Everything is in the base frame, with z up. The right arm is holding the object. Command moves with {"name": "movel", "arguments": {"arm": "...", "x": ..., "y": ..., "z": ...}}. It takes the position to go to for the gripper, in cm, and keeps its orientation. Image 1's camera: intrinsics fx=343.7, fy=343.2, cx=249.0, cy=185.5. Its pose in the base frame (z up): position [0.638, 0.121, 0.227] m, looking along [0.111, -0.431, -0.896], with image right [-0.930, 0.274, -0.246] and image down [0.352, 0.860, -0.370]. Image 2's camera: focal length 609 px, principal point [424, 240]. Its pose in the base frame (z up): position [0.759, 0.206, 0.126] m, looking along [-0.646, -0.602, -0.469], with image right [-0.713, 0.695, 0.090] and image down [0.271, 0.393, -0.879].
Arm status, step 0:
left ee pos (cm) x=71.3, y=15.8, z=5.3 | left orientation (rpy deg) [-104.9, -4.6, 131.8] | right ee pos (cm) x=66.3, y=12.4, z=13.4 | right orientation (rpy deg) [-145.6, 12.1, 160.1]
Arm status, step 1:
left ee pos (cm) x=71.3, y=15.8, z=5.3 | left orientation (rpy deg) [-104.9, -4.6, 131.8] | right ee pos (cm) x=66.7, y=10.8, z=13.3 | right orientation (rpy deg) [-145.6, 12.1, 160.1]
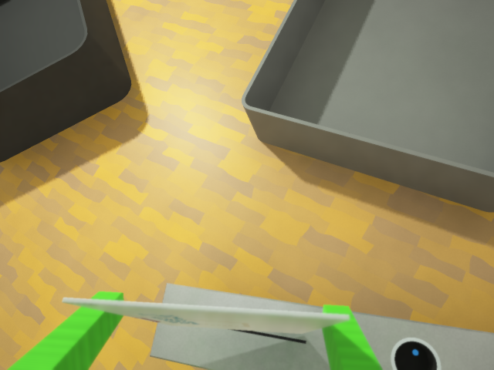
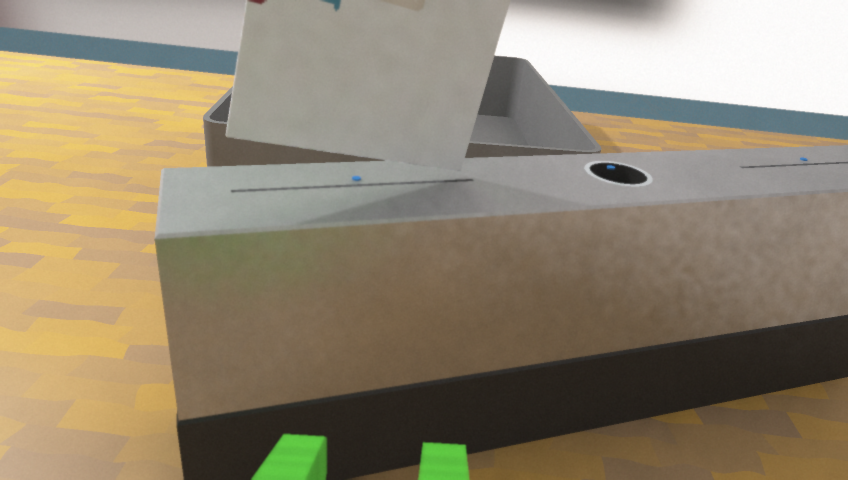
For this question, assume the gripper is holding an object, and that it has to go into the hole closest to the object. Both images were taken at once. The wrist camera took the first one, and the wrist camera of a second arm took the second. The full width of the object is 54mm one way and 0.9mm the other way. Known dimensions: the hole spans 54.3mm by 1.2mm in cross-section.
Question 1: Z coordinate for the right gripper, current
13.3

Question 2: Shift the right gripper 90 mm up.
{"name": "movel", "arguments": {"arm": "right", "x": 66.7, "y": 10.8, "z": 22.3}}

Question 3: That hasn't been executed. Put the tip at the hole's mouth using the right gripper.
{"name": "movel", "arguments": {"arm": "right", "x": 66.6, "y": 10.9, "z": 12.6}}
